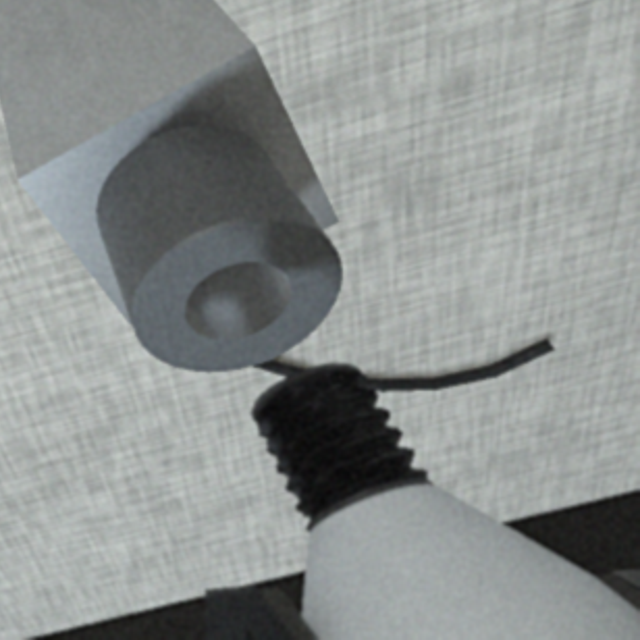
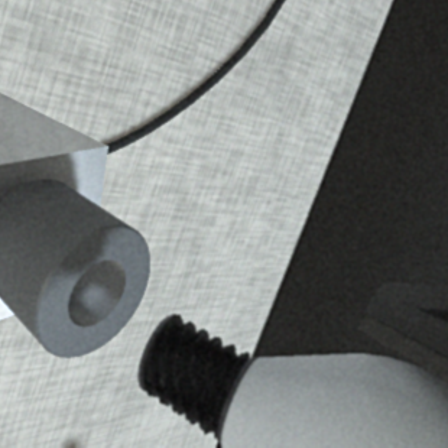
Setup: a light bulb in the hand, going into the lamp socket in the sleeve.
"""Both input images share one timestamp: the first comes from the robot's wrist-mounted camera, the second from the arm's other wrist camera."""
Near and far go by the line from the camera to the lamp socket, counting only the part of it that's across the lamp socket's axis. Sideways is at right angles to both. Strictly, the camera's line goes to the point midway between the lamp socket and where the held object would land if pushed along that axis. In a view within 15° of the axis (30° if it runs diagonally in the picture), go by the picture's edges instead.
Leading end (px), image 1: (304, 392)
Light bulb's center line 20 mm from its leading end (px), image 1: (430, 615)
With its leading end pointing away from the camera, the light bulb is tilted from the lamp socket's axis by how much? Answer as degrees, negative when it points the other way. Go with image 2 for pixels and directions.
-10
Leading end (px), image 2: (158, 350)
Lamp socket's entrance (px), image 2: (97, 293)
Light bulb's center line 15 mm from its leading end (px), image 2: (267, 417)
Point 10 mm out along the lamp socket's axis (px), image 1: (272, 368)
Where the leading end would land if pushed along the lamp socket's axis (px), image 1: (243, 281)
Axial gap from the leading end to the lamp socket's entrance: 15.9 mm
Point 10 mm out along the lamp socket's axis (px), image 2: (140, 329)
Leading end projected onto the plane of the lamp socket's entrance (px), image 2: (86, 288)
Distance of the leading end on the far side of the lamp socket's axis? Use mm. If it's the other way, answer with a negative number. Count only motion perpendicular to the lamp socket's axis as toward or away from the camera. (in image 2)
-3.3
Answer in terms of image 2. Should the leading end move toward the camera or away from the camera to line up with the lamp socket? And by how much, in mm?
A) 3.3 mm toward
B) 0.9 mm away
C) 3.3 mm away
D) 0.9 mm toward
C
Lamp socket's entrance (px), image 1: (237, 302)
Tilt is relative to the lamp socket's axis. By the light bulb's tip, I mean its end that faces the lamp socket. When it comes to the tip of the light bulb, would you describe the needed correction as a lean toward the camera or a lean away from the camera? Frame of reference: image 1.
Away
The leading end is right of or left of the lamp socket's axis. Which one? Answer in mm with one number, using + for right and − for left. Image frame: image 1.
1.7
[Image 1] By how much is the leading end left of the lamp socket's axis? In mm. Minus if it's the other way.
-1.7
